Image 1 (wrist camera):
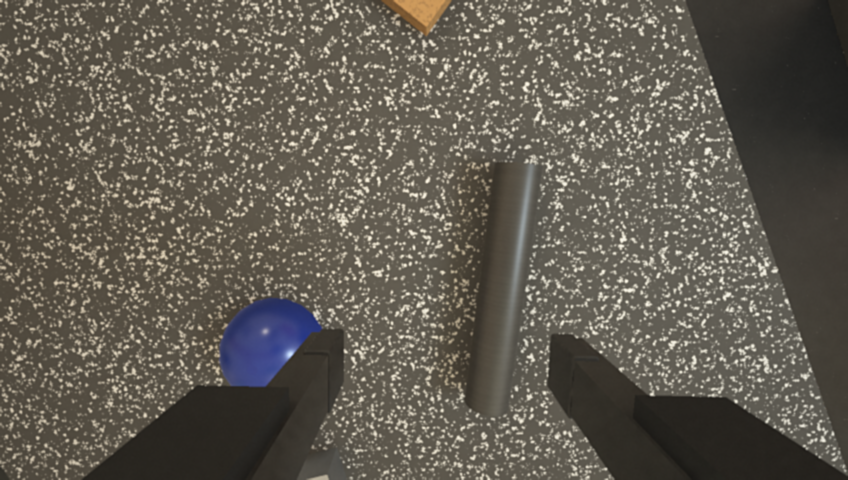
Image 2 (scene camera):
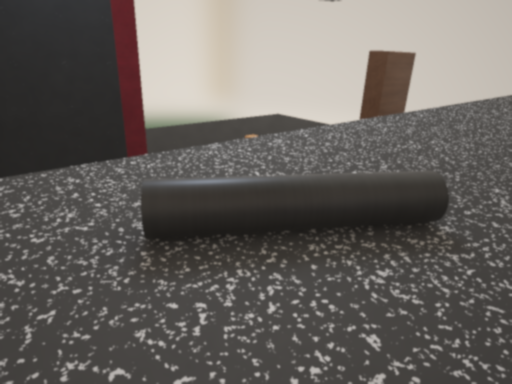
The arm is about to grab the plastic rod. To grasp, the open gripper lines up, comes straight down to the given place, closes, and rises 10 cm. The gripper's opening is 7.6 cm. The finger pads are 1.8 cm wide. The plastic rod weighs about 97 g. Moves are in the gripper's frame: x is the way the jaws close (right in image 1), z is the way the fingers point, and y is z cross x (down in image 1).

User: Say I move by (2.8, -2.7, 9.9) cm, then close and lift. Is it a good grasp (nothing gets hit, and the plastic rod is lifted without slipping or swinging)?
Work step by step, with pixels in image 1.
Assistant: Open fingertips: (422, 248) and (540, 251)
Their height above the table: 1.2 cm
Way in: clear.
The fingers overlap it by 1.7 cm from their tips.
Width at the pads: 2.9 cm
Once gripped, the pads press on it head-on.
Weight: about 97 g
Center of mass: (501, 288), 2.5 cm horizontally from the middle of where it's gripped
The pads can hold that.
Answer: Yes.
